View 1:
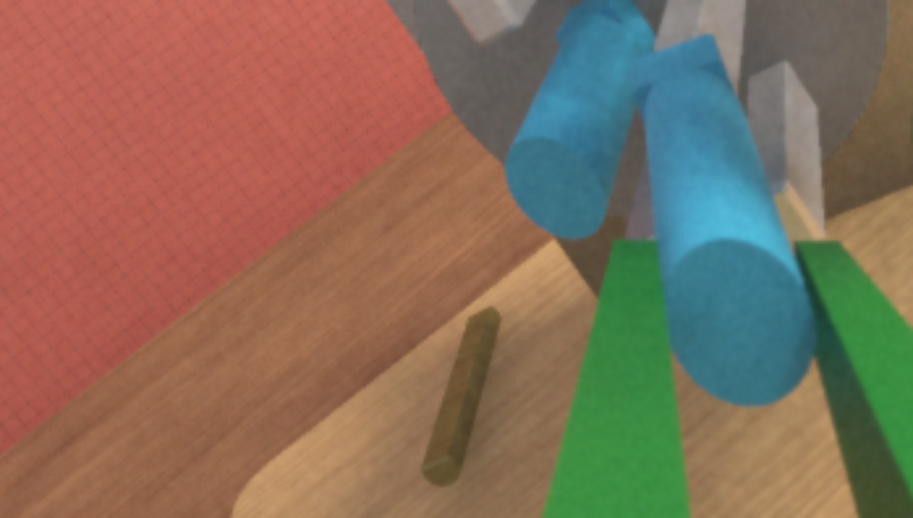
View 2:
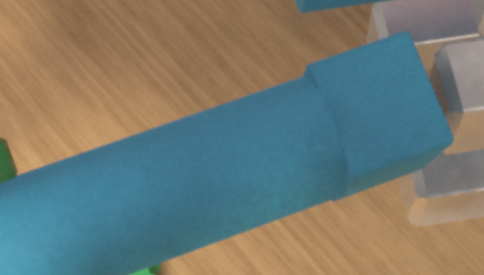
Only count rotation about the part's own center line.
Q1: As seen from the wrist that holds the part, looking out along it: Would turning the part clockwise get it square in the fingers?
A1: yes
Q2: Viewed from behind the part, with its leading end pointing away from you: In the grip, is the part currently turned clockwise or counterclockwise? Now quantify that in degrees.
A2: counterclockwise, 21°
